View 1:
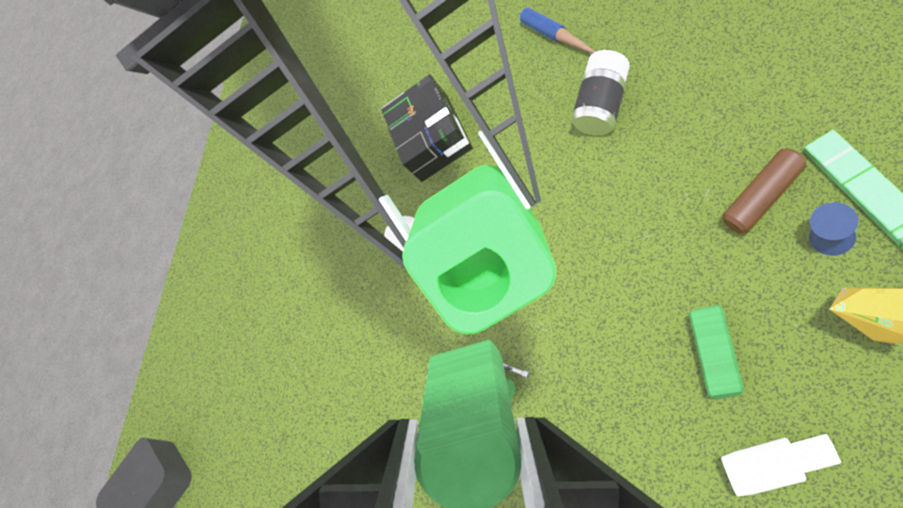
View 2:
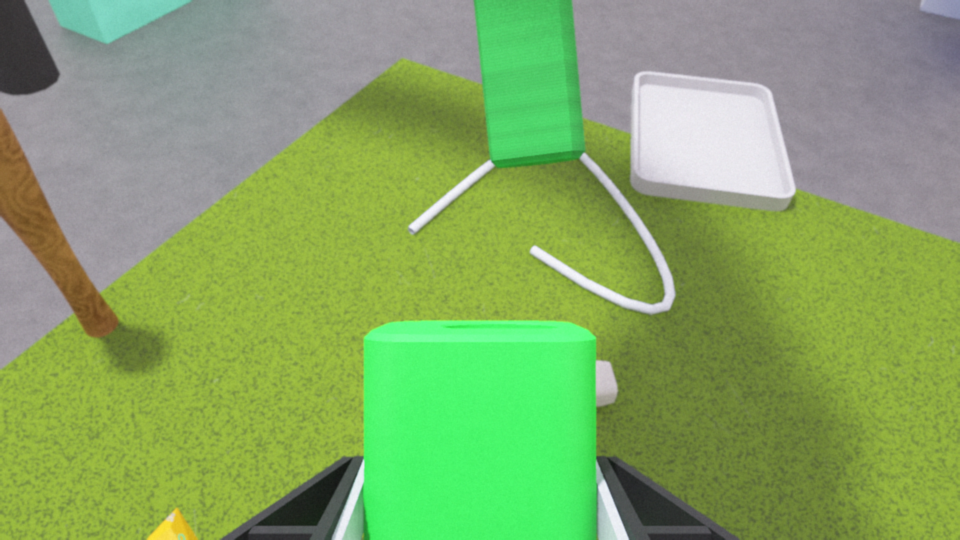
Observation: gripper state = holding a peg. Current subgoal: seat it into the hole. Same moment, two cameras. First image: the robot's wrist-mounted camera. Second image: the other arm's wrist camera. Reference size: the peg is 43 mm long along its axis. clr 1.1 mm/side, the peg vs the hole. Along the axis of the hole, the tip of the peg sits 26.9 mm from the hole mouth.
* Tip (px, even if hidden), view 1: [465, 366]
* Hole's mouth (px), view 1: [473, 280]
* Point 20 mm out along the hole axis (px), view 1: [473, 312]
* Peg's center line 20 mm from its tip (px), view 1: [466, 403]
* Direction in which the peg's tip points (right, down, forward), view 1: [0.02, -0.17, 0.99]
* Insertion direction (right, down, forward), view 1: [0.04, -0.32, 0.95]
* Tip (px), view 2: [538, 163]
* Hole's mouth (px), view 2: [500, 325]
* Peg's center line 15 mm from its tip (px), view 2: [529, 72]
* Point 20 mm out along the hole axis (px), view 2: [500, 198]
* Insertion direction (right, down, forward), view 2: [0.00, 1.00, -0.02]
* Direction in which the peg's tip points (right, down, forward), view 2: [0.11, 0.99, 0.10]
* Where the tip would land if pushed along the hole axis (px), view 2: [538, 323]
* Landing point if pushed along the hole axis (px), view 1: [467, 314]
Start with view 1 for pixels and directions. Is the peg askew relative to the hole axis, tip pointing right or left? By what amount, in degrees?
1.1° left
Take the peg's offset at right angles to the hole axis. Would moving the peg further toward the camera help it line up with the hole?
Yes
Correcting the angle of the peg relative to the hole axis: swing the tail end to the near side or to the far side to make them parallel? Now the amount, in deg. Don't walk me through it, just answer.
9.3° to the far side
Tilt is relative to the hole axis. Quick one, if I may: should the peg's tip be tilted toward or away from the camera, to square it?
Toward
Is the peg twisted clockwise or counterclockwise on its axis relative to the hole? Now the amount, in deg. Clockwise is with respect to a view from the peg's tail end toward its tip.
16.8° clockwise
